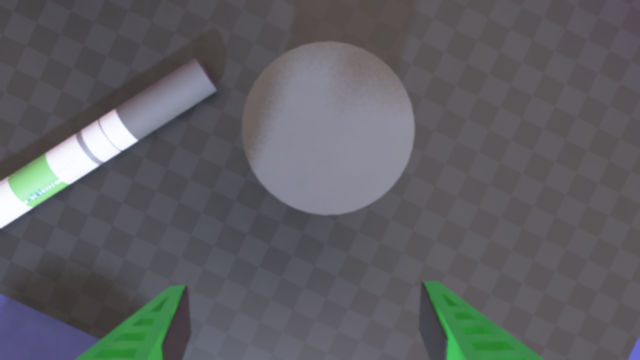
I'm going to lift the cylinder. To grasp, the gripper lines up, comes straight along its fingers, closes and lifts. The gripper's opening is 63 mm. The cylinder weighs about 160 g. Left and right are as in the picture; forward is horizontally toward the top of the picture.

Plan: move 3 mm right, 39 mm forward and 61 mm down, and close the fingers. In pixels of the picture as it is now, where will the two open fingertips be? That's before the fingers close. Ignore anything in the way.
(228, 163) and (395, 161)

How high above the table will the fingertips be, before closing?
39 mm

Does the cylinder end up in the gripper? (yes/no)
yes
